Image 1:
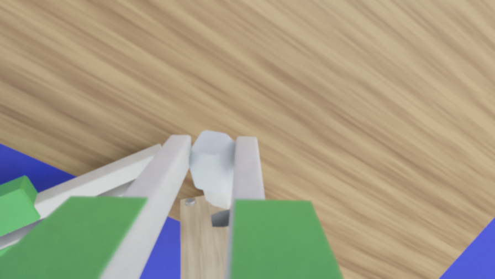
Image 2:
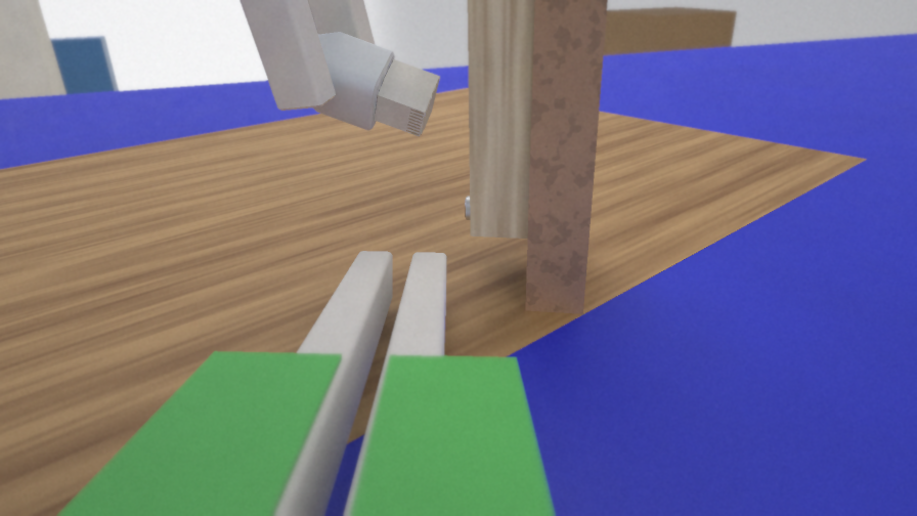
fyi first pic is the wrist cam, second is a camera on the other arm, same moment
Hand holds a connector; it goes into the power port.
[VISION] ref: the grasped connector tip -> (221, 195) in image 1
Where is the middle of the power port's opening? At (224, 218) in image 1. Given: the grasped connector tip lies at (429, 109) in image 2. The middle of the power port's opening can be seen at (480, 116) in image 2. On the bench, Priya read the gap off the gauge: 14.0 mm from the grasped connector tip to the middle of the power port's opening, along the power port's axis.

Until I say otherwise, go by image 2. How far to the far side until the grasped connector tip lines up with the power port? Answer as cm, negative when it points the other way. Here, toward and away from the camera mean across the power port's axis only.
-0.04

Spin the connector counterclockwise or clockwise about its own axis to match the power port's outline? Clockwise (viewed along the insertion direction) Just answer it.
counterclockwise

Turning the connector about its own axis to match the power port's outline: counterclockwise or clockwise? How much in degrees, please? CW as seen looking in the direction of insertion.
31.3° counterclockwise

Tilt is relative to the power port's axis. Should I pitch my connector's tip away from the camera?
No.

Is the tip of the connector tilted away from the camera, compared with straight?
Yes

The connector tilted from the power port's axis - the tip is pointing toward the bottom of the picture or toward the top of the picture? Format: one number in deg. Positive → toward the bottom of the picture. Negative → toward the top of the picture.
18.8

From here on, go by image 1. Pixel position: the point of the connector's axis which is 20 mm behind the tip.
(215, 166)

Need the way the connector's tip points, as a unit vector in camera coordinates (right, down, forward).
[0.09, 0.73, 0.68]

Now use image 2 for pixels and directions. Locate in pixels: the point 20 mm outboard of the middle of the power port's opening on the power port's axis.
(407, 115)

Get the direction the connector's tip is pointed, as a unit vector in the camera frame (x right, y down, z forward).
[0.94, 0.34, 0.04]

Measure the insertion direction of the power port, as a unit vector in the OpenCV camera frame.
[0.99, 0.05, -0.15]

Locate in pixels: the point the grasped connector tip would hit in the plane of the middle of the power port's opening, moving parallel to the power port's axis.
(480, 110)

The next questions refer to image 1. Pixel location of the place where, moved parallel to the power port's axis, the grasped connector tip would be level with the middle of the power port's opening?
(225, 219)

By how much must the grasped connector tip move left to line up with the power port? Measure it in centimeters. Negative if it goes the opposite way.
0.08
